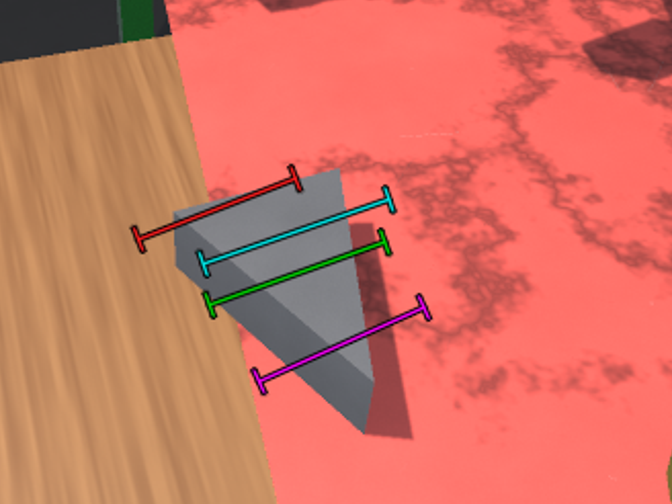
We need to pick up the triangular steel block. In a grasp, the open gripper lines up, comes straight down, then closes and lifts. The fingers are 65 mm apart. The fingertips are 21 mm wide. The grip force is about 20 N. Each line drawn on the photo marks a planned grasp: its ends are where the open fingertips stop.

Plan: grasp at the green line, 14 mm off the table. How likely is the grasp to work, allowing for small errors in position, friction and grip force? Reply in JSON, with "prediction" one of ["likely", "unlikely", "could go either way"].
{"prediction": "likely"}
